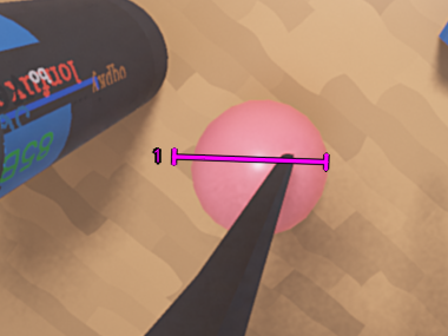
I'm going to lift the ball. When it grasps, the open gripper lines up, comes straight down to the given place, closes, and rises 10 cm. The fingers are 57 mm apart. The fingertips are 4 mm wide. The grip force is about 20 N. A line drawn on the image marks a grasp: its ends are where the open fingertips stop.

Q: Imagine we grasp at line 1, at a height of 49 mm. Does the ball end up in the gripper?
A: No.
